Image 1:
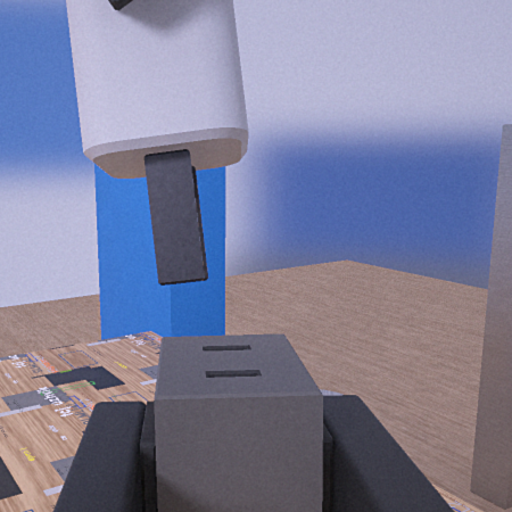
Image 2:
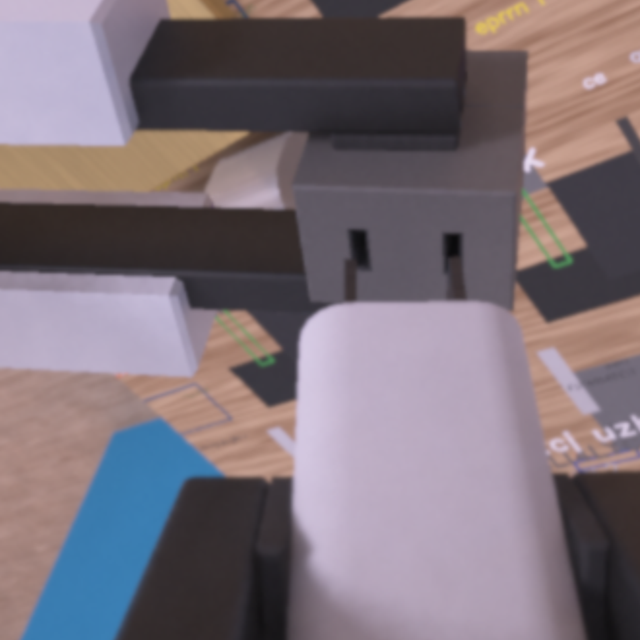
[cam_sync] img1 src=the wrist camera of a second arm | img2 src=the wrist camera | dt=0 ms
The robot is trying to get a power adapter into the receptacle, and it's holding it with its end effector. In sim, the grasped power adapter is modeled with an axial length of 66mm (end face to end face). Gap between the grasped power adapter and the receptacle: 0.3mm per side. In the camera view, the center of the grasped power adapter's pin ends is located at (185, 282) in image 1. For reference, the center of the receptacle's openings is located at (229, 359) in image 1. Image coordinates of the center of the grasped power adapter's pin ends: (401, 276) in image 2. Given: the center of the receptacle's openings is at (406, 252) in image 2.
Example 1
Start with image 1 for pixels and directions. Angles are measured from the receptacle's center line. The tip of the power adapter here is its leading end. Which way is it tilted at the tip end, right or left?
right

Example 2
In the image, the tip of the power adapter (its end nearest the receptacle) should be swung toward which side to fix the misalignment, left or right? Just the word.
left
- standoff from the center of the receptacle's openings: 11.6 mm
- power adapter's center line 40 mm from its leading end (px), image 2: (421, 534)

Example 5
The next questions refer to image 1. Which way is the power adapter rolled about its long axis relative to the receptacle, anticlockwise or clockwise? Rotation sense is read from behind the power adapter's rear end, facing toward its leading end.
clockwise

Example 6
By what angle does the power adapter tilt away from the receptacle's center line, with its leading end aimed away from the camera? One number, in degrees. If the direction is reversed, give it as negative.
-10

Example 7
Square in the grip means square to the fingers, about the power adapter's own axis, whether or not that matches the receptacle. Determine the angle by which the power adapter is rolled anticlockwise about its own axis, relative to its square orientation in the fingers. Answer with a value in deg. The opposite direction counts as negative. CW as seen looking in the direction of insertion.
0

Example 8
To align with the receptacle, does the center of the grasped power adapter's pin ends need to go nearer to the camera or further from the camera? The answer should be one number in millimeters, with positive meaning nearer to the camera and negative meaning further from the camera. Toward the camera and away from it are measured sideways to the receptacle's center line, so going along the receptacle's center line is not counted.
1.0

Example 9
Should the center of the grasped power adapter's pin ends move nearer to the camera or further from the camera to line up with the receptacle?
nearer
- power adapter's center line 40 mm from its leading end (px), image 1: (154, 15)
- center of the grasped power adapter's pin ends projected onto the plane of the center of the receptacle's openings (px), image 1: (187, 358)
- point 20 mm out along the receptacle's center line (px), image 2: (385, 360)
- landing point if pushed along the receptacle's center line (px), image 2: (412, 217)
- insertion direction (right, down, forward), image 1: [0.03, 0.99, 0.16]
